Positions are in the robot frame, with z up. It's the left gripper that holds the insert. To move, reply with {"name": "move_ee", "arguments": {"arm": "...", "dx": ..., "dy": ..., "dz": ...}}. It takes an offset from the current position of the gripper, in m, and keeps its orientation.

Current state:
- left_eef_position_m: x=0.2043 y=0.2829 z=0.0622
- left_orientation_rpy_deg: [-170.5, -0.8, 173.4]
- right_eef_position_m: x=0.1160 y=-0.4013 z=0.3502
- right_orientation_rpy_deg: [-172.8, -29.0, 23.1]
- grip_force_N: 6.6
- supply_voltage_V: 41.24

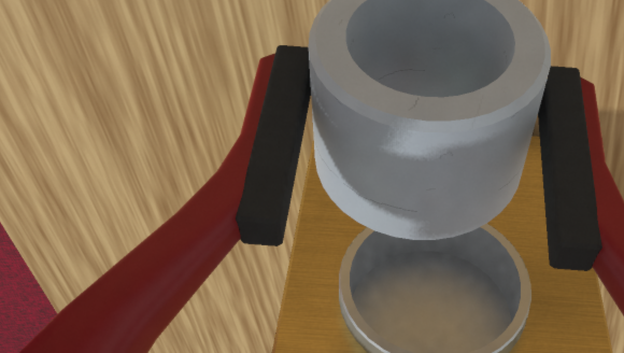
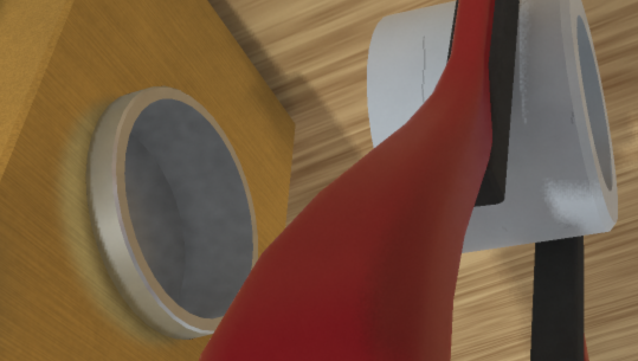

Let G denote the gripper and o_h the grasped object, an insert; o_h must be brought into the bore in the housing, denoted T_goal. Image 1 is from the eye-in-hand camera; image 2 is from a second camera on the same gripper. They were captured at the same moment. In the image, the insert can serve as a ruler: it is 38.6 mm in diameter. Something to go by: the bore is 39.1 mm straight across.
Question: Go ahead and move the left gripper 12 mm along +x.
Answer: {"name": "move_ee", "arguments": {"arm": "left", "dx": 0.0120, "dy": 0.0000, "dz": 0.0000}}
